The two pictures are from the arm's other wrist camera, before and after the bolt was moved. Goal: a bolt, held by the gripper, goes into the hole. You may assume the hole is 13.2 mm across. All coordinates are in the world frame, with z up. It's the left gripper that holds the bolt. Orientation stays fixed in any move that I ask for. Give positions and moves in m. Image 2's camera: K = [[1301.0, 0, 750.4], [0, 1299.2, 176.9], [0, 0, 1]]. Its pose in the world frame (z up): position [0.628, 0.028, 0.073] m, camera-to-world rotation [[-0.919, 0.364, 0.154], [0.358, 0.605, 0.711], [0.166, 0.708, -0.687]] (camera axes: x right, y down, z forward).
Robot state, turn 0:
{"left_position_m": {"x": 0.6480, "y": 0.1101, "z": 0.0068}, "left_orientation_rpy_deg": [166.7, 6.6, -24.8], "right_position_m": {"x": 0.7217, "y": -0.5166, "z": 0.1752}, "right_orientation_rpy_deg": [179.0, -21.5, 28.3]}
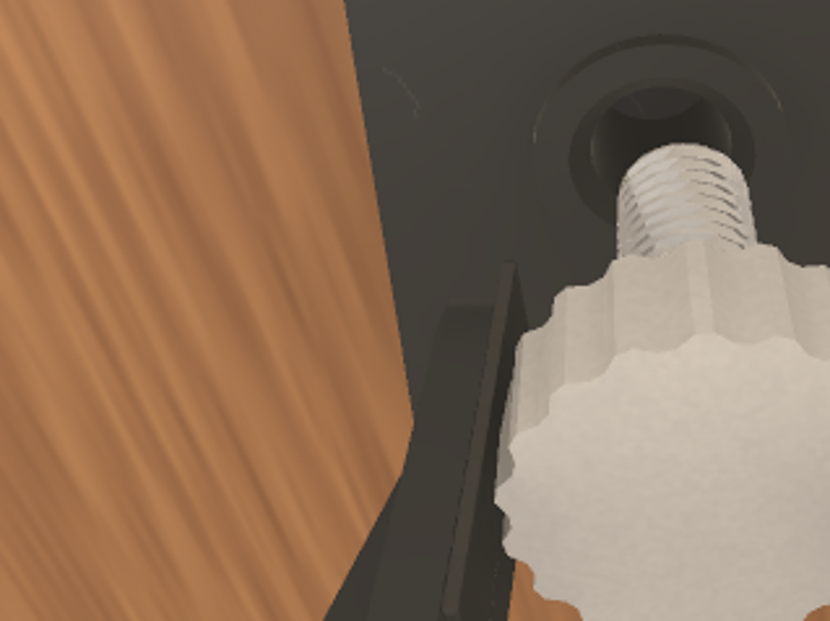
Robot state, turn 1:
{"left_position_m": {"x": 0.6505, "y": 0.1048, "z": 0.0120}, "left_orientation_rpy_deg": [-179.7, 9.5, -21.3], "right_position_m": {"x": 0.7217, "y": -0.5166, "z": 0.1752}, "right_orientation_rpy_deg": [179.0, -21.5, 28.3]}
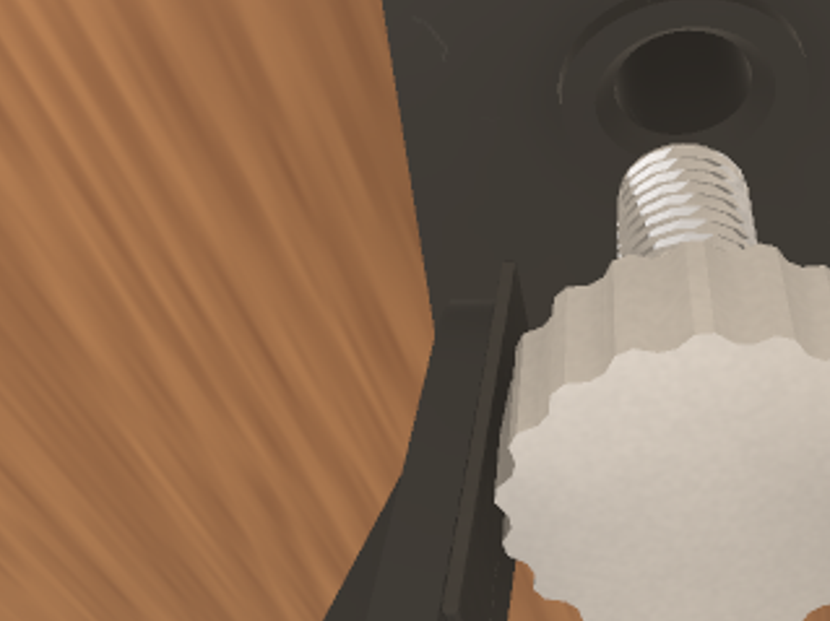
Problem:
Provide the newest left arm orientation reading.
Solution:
[-179.7, 9.5, -21.3]
